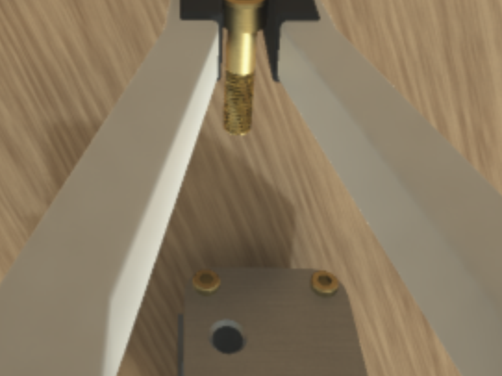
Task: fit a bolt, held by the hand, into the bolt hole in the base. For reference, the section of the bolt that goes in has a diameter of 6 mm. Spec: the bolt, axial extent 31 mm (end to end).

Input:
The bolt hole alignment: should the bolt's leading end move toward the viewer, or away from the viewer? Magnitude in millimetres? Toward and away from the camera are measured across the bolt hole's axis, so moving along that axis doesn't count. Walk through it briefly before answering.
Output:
Tip at (237, 127), bolt hole at (227, 336)
Gap along the axis ≈ 56.0 mm
Pushed straight in, it lands at (227, 317)
Its miss has a component of 18.7 px away from the viewer
Scale that way ≈ 3.7 px/mm
Offset = 18.7 / 3.7 = 5.1 mm
Answer: Toward, 5.1 mm
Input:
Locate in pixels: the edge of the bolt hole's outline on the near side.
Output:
(227, 350)
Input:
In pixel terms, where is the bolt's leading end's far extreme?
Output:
(237, 118)
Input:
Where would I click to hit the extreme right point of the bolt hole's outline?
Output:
(243, 338)
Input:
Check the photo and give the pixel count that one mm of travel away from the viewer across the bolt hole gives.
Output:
3.8
